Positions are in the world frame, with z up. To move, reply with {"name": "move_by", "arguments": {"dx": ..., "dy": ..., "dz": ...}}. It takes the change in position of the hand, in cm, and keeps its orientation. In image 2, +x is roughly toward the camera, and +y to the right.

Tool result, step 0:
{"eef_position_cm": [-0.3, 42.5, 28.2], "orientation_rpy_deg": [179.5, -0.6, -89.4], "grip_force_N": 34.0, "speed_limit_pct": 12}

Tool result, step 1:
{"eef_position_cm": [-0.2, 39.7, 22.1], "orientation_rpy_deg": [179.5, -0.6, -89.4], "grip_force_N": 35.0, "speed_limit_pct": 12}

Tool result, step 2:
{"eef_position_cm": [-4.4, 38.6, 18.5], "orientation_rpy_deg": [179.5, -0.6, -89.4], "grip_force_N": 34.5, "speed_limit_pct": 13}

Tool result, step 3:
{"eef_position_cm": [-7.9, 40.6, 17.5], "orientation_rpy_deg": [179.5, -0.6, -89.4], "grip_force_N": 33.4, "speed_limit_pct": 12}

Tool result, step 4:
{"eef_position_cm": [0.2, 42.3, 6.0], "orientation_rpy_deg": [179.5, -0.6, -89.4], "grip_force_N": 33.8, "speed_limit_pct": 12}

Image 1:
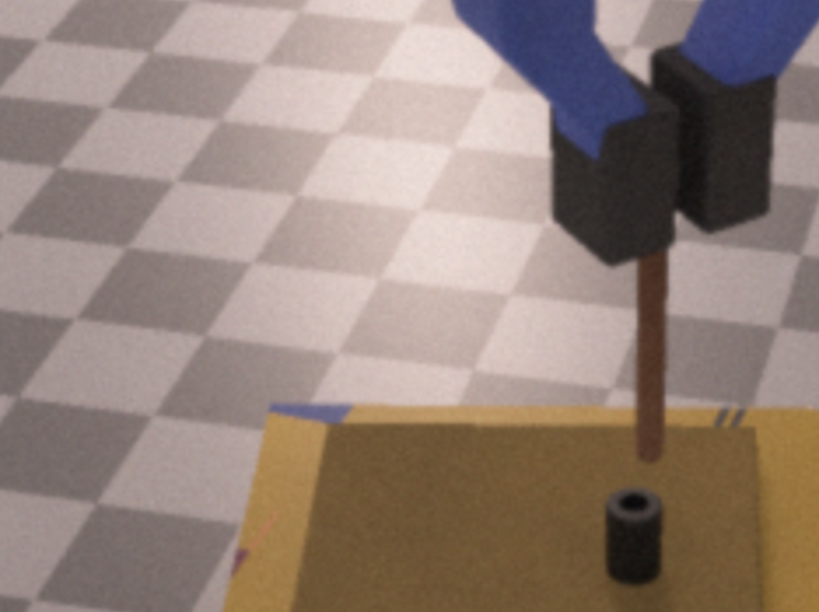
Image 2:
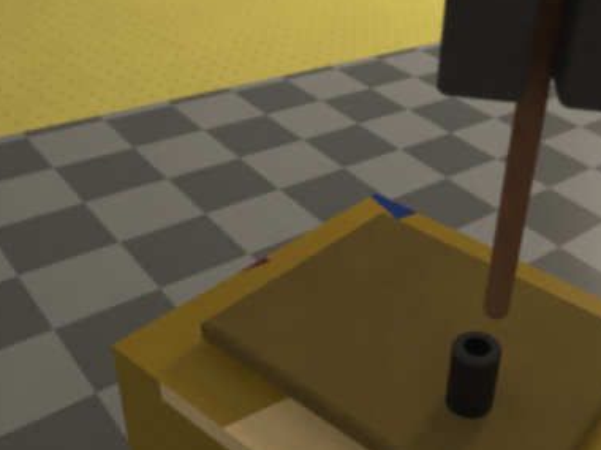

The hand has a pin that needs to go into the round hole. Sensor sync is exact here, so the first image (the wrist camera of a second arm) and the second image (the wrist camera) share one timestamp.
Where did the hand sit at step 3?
[-7.9, 40.6, 17.5]

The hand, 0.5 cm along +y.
{"name": "move_by", "arguments": {"dx": 0.0, "dy": 0.5, "dz": 0.0}}
